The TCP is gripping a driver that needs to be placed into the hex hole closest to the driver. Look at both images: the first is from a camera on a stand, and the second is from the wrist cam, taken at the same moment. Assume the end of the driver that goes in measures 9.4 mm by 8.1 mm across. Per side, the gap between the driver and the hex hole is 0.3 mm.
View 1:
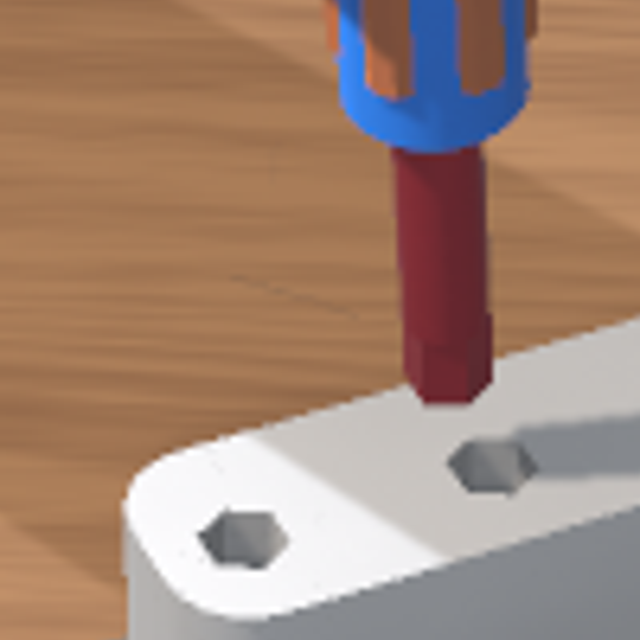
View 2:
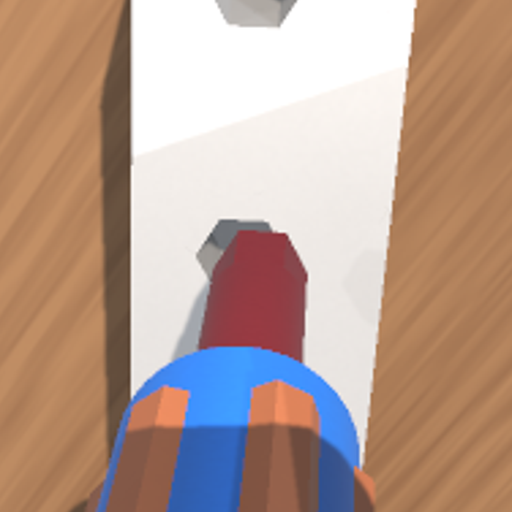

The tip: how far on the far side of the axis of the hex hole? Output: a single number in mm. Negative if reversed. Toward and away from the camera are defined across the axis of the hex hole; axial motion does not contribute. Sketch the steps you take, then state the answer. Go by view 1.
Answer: View 1: tip at (449, 382), hex hole at (492, 465)
View 2: tip at (260, 268), hex hole at (241, 258)
Let g be the gap along the axis, d the offset away from view 1's camera, and s the offset to the right in view 1
s ≈ -5.0 mm
In view 1 it looks 8.4 mm out along the axis: 0.75 g + 0.66 d = 8.4
In view 2 it looks 1.9 mm across the axis (right is positive): 0.89 d - 0.46 s = 1.9
Solving: g = 11.6 mm, d = -0.4 mm
Answer: -0.4
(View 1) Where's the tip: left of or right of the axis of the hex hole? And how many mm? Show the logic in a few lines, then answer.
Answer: Tip at (449, 382), hex hole at (492, 465)
Gap along the axis ≈ 11.6 mm
Pushed straight in, it lands at (446, 465)
Its miss has a component of 46.6 px left
Scale that way ≈ 9.37 px/mm
Offset = 46.6 / 9.37 = 5.0 mm
Answer: left, 5.0 mm
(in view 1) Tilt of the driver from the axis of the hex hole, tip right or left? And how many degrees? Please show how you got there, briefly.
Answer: Tip at (449, 382)
30 mm back along its center line: (438, 169)
If it were straight, that would be at (459, 155)
The difference has a component of 19.9 px left
At about 9.92 px/mm, that's 19.9 / 9.92 = 2.0 mm
Its tail end leans asin(2.0 / 30) = 4° that way, so its tip points right
Answer: right, 4 degrees
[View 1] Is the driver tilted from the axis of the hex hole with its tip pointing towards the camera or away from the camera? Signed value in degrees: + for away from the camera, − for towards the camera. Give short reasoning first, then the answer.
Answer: Tip at (449, 382)
30 mm back along its center line: (438, 169)
If it were straight, that would be at (459, 155)
The difference has a component of 13.5 px towards the camera
At about 6.24 px/mm, that's 13.5 / 6.24 = 2.2 mm
Its tail end leans asin(2.2 / 30) = 4° that way, so its tip points away from the camera
Answer: 4
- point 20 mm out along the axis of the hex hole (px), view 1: (500, 320)
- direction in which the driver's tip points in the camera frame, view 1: [0.03, 0.61, 0.79]
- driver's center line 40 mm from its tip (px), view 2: (238, 452)
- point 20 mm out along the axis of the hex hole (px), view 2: (236, 348)
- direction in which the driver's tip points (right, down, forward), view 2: [0.07, -0.53, 0.84]
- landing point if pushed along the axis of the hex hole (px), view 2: (262, 219)
